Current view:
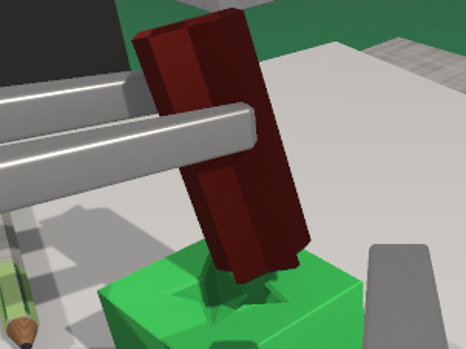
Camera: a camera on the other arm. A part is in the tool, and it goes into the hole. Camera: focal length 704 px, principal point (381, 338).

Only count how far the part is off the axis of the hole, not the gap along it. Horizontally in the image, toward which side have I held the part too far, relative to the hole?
The right.
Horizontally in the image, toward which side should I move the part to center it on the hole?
The left.
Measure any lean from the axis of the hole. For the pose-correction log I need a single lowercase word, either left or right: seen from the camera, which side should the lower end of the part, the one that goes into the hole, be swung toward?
left
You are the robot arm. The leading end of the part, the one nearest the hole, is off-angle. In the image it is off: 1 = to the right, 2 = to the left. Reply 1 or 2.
1
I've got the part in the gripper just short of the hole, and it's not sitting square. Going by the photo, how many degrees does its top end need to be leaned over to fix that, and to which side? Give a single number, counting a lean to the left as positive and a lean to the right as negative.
-10°
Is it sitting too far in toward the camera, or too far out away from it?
Too far out away from it
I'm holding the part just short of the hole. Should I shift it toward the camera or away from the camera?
I should shift it toward the camera.
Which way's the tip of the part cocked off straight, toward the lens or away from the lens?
Toward
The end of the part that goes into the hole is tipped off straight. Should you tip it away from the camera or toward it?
away
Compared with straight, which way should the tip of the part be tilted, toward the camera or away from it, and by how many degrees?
Away from the camera, 14°
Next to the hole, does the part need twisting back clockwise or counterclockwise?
counterclockwise
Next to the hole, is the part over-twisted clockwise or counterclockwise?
clockwise
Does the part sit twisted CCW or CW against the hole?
It sits twisted 15° CW.
